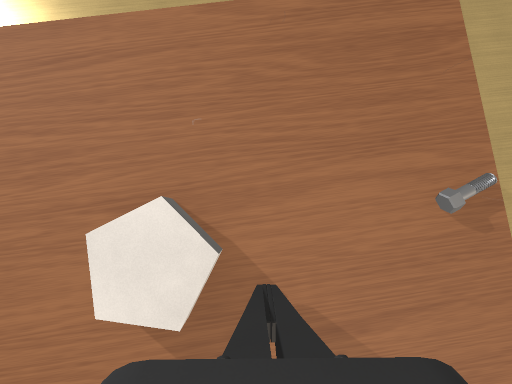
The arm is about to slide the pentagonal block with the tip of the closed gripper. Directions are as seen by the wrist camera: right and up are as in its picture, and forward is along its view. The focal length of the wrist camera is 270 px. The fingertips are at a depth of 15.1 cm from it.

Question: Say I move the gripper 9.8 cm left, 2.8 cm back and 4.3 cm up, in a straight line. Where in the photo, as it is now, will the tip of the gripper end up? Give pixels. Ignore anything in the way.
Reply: (54, 221)

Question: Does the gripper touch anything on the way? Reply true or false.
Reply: true
